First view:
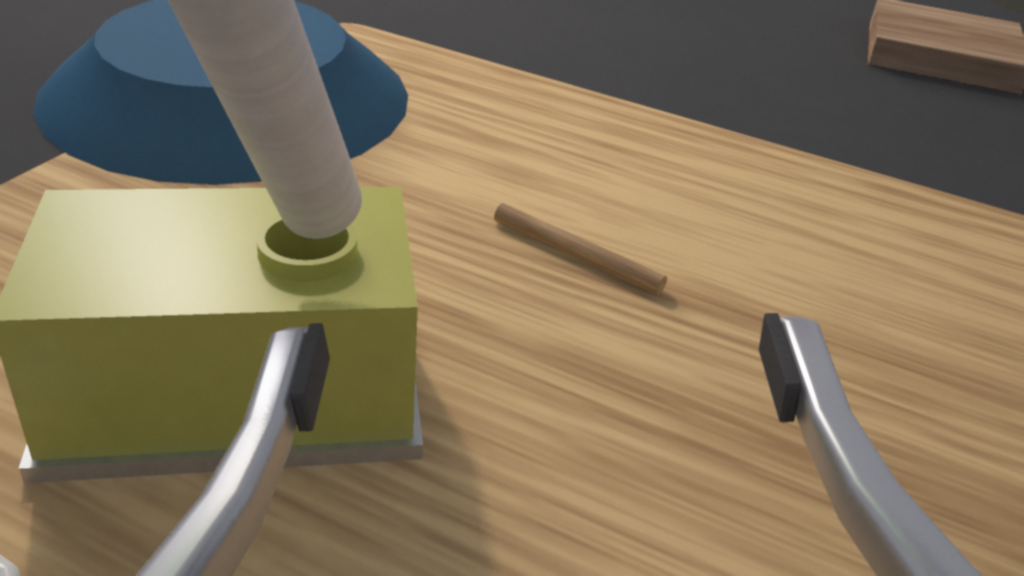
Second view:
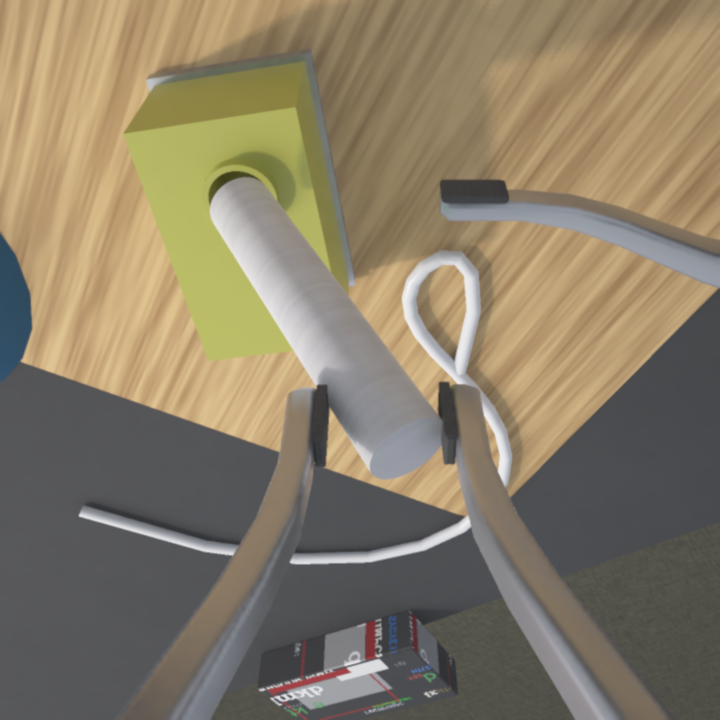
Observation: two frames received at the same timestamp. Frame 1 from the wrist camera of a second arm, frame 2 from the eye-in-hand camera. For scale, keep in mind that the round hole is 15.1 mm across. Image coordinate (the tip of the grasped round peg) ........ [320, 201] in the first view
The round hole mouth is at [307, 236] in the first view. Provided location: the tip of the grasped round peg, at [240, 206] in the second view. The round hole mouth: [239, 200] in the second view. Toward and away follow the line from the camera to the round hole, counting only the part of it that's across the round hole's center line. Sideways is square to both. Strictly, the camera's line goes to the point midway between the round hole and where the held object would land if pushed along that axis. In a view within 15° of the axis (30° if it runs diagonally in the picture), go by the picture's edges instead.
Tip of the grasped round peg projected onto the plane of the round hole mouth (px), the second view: [245, 188]
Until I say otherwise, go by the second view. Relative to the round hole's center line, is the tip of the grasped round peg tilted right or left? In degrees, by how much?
Left, 29°
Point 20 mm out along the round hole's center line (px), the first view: [302, 139]
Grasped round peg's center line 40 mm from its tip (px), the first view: [256, 54]
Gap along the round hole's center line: 9 mm
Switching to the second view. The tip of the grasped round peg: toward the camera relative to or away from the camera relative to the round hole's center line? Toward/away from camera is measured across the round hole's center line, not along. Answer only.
Toward
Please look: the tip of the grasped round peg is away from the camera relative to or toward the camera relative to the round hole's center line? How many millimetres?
Toward, 3 mm
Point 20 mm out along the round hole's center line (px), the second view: [227, 242]
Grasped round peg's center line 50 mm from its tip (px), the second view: [337, 346]
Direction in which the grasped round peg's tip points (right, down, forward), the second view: [-0.46, -0.65, 0.60]
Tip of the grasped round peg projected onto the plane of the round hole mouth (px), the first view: [322, 243]
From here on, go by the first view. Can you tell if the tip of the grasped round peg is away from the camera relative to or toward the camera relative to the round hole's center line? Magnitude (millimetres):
Toward, 2 mm
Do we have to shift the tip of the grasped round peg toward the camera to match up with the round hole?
No
